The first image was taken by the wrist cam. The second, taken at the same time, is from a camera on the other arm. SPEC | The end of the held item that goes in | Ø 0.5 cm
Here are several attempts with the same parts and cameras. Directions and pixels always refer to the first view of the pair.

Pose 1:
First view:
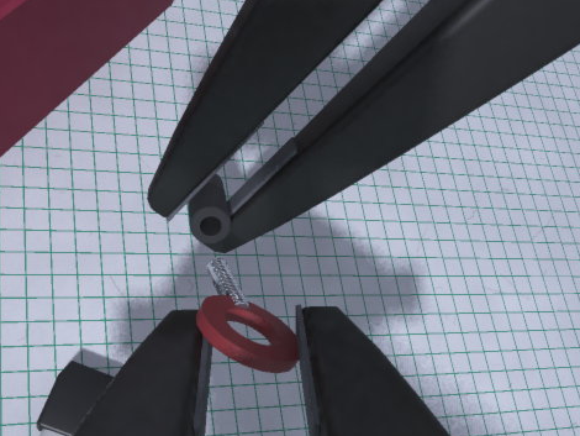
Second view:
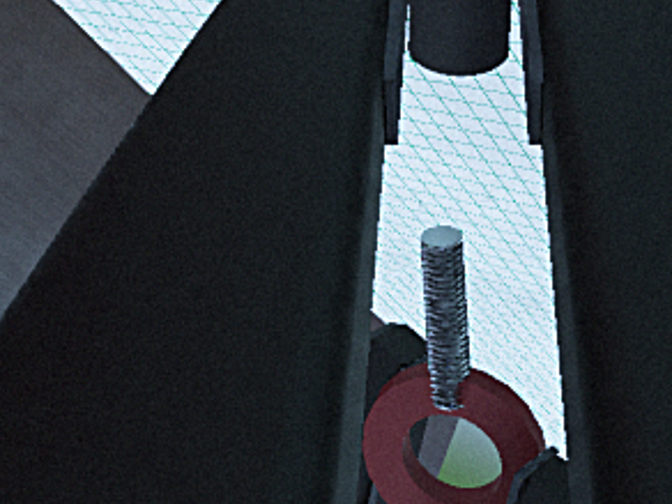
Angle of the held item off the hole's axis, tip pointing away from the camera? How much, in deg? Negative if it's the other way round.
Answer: 1.4
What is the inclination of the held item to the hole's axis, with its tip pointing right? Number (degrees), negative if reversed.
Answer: -9.2
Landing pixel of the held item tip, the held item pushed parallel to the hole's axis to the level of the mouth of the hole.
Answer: (210, 221)
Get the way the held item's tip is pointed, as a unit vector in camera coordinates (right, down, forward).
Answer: [-0.25, -0.55, 0.80]

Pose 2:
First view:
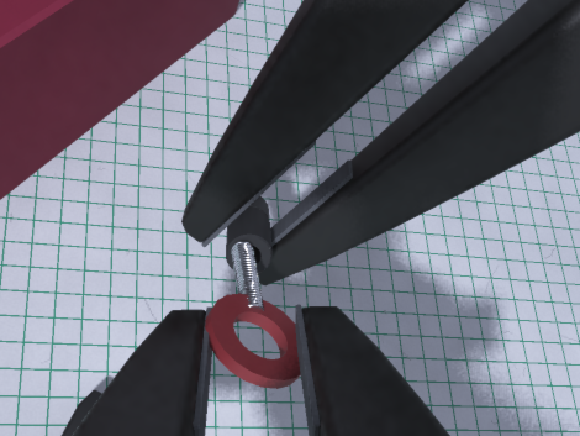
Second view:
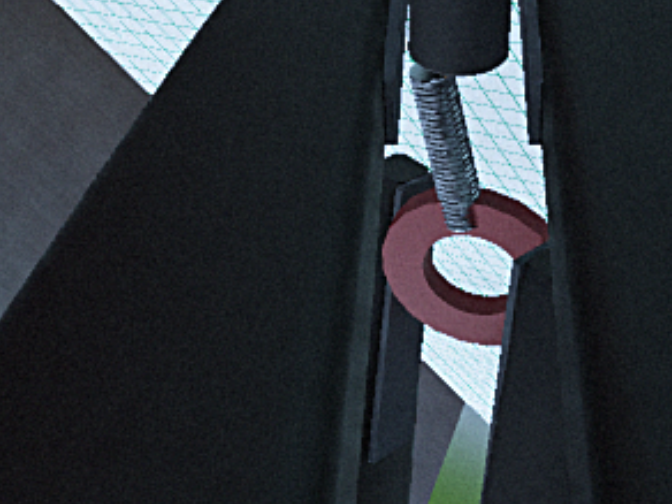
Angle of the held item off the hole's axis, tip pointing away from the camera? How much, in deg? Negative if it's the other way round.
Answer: -11.6
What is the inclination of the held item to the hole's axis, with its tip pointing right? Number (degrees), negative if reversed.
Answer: -6.3
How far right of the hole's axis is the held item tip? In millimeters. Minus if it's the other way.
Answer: -1.6
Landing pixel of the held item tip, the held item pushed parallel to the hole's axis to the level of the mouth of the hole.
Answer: (242, 246)
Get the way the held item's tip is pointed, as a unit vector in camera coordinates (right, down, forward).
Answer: [-0.10, -0.73, 0.68]

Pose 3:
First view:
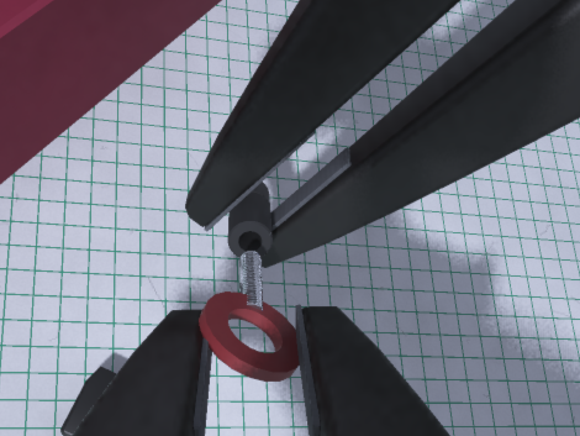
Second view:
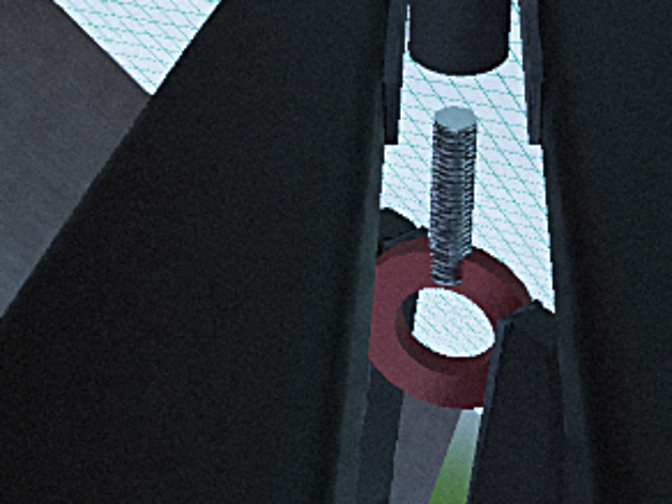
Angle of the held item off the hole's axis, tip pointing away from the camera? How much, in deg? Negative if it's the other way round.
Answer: 0.0
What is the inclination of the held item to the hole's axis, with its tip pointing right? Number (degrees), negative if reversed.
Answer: 0.0
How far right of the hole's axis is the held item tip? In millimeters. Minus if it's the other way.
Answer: 0.0
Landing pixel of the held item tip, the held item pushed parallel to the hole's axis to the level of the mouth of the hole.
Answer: (250, 241)
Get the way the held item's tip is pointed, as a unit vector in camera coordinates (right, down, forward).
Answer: [0.01, -0.62, 0.78]
